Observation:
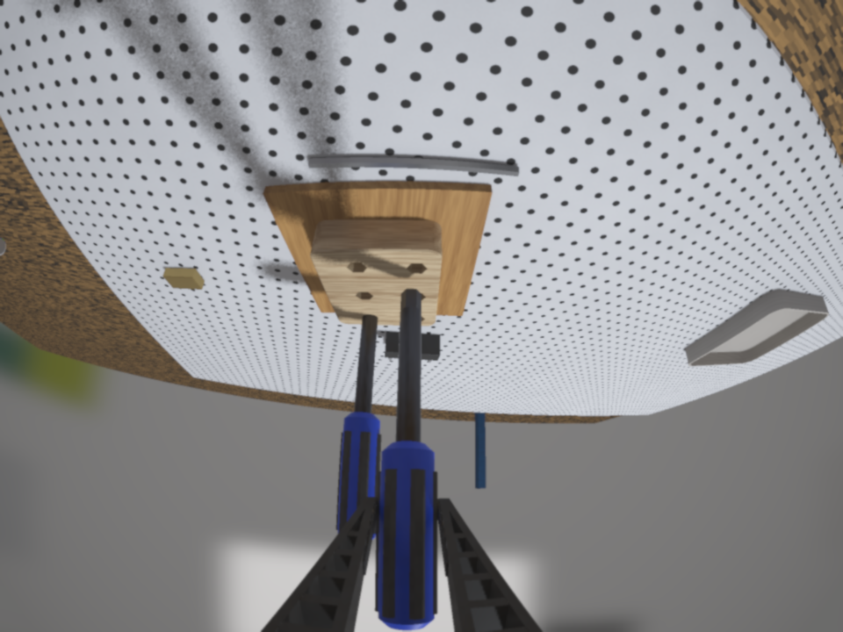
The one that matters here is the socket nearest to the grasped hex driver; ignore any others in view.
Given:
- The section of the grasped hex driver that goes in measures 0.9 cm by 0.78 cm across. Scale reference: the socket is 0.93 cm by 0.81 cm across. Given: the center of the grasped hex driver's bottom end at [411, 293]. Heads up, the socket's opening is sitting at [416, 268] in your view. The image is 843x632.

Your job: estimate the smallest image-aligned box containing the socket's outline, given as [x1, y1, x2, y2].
[406, 263, 426, 273]
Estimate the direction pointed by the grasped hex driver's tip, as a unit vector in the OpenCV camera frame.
[0.00, -0.85, 0.53]
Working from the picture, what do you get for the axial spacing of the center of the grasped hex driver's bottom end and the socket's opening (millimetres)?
9.2 mm
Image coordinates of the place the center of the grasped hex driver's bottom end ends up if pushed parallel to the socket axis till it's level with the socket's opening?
[412, 275]
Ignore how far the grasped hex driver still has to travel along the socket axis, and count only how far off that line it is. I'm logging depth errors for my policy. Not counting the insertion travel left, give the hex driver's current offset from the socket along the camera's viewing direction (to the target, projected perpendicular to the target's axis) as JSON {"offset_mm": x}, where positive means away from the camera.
{"offset_mm": 5.5}
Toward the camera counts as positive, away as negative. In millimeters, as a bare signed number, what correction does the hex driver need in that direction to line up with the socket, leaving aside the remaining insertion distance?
5.5
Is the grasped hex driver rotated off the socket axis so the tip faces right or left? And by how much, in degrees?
Left, 1°
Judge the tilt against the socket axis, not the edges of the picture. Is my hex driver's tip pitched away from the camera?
Yes.
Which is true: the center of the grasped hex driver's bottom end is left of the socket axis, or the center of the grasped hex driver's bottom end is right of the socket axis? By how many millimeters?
Left, 1.9 mm
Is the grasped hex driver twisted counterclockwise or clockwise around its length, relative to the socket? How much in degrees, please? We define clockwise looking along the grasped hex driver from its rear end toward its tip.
Clockwise, 1°
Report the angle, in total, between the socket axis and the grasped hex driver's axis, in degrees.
6°
